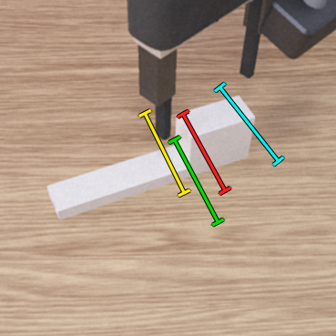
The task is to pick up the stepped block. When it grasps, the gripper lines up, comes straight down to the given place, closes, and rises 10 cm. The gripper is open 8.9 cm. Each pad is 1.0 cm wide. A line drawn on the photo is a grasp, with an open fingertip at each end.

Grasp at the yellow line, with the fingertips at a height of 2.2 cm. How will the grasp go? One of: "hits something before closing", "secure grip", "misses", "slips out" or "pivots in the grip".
misses
